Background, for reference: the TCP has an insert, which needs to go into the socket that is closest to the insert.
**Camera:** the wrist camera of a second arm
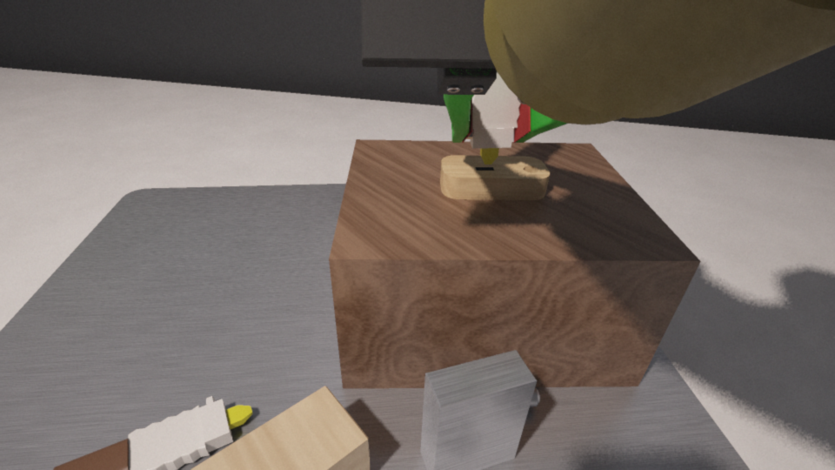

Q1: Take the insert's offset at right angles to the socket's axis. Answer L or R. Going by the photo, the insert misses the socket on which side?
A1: R

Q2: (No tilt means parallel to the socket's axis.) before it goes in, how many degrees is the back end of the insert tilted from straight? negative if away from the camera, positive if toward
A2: +5°

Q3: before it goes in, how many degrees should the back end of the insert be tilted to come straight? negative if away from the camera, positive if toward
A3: -5°

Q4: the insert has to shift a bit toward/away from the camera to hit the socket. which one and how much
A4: toward, 2.2 mm
